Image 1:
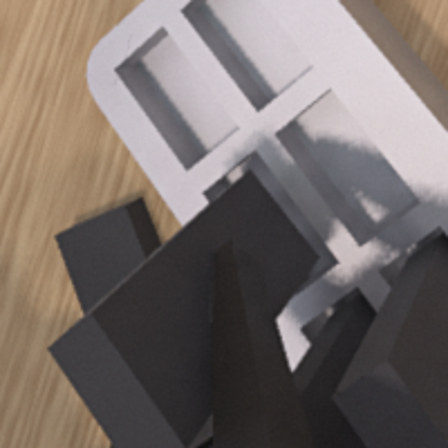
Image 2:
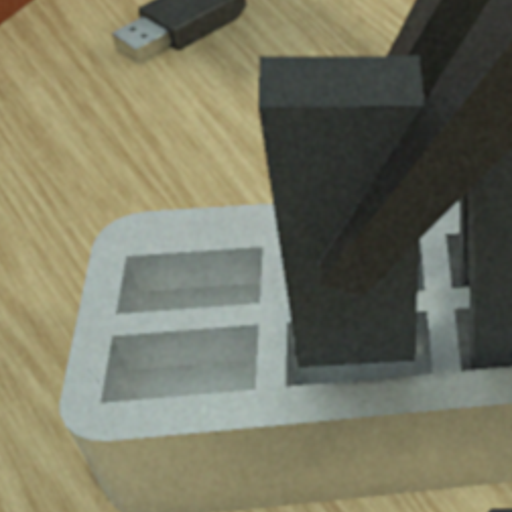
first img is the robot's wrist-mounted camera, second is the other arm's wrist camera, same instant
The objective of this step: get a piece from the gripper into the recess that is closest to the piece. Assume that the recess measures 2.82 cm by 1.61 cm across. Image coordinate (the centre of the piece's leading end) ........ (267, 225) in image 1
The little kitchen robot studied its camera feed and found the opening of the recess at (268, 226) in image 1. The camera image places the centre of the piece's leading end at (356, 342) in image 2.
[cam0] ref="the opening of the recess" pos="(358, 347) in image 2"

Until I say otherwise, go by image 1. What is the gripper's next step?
Swing the piece's back end 6° toward the top of the picture, pivoting on its tip. Then push it straight in.
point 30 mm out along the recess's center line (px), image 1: (219, 270)
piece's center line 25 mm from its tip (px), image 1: (223, 275)
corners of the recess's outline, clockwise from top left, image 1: (201, 192), (255, 149), (340, 262), (282, 305)
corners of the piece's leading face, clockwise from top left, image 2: (297, 323), (412, 317), (415, 361), (297, 367)
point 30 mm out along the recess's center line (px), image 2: (342, 242)
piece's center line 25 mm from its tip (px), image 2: (352, 264)
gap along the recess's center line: 1.3 mm
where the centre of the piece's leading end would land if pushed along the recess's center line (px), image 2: (357, 346)
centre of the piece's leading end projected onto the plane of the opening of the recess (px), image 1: (269, 224)
